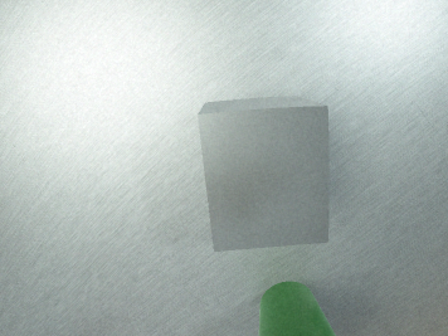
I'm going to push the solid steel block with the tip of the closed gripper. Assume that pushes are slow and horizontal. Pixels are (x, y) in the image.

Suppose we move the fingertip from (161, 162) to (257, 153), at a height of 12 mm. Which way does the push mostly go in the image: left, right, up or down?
right

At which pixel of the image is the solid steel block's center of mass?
(260, 162)

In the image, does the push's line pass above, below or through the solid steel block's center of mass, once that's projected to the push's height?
Through it

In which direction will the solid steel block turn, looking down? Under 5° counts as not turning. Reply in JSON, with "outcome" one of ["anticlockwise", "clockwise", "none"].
{"outcome": "none"}
